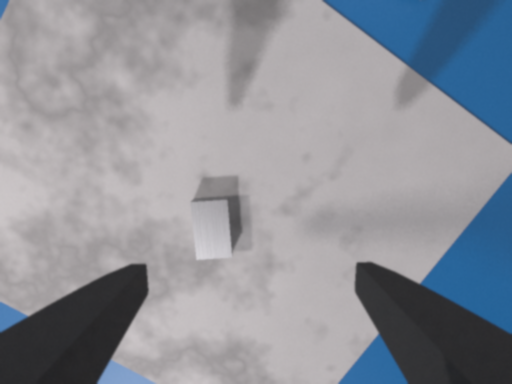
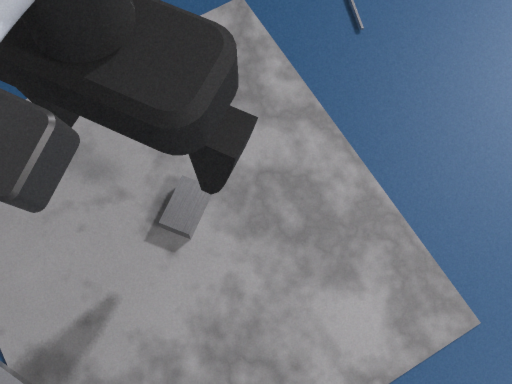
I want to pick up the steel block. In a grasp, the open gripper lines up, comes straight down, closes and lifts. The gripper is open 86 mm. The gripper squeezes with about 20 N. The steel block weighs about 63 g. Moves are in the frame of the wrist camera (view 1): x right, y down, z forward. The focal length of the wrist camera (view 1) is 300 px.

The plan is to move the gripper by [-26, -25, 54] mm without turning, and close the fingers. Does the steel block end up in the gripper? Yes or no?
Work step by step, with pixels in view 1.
Open fingertips: [137, 208] and [282, 208]
Their height above the table: 6 mm
Way in: clear.
The fingers overlap it by 5 mm from their tips.
Width at the pads: 21 mm
Once gripped, the pads press on it head-on.
Weight: about 63 g
Center of mass: [212, 227], 13 mm horizontally from the middle of where it's gripped
The pads can hold that.
Answer: Yes

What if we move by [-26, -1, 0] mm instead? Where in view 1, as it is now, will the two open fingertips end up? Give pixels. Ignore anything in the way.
[85, 275] and [293, 273]

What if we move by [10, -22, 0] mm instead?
[172, 223] and [378, 222]

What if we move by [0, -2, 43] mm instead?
[175, 251] and [329, 250]

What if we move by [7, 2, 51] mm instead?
[192, 256] and [338, 255]
